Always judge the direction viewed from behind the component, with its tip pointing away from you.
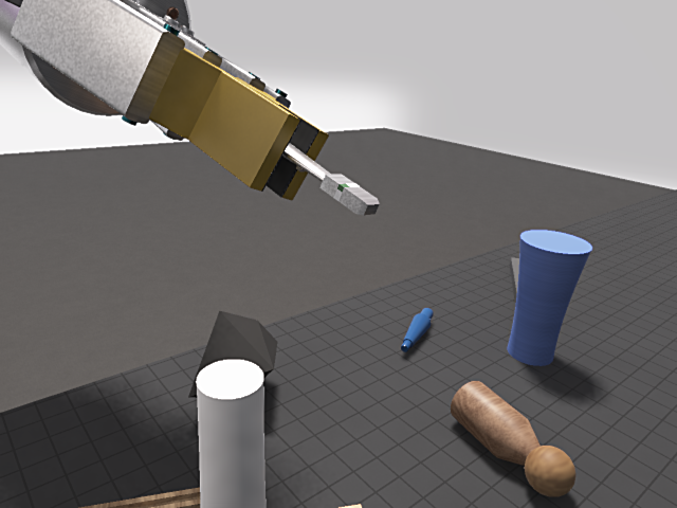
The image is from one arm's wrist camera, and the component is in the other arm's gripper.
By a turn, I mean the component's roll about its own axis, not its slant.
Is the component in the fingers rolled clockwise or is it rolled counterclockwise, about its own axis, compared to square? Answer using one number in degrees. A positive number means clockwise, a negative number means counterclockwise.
+15
